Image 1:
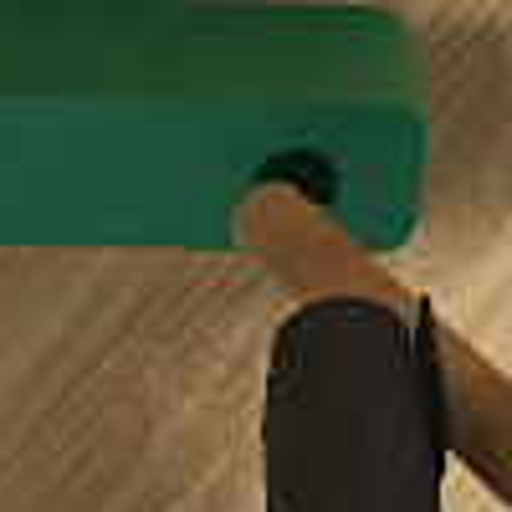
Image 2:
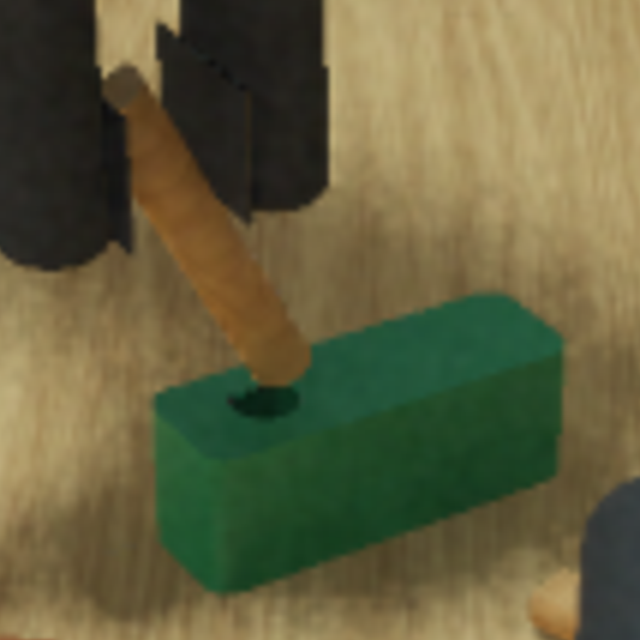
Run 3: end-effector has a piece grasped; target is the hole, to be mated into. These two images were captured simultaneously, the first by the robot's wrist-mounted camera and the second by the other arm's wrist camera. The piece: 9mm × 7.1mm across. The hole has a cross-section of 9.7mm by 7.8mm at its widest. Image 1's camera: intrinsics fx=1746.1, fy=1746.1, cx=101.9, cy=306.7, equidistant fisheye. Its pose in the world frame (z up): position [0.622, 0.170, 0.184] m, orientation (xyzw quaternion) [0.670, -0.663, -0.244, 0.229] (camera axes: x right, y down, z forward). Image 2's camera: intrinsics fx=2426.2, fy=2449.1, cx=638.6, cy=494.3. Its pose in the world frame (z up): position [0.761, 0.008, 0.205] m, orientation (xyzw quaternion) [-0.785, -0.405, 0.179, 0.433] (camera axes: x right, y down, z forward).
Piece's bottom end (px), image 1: (265, 217)
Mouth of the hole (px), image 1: (296, 185)
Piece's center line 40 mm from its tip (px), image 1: (479, 415)
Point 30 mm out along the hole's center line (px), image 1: (316, 358)
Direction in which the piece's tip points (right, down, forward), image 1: [-0.45, -0.51, 0.73]
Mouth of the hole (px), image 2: (264, 399)
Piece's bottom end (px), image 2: (281, 361)
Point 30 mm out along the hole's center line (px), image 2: (261, 205)
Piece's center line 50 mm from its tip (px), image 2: (125, 117)
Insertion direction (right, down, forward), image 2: [-0.07, 0.82, 0.56]
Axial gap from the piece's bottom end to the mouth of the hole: 4.2 mm
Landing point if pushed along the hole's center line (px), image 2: (282, 387)
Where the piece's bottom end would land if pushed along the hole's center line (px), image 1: (263, 195)
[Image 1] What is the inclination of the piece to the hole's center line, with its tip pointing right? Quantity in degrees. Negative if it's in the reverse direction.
-28
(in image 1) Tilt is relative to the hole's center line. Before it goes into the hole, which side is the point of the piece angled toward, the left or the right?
It's angled toward the left.
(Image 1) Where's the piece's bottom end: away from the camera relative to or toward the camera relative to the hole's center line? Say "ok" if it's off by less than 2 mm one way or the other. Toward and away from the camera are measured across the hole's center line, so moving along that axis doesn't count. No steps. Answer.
ok
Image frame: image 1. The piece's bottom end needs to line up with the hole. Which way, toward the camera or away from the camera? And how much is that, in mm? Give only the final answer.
Toward, 0.9 mm
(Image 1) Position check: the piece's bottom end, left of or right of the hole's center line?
Left
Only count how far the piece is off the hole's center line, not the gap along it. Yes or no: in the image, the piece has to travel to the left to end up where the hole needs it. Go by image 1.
No
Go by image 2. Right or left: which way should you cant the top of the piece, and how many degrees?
Right, 22 degrees
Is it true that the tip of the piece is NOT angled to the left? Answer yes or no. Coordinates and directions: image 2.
yes
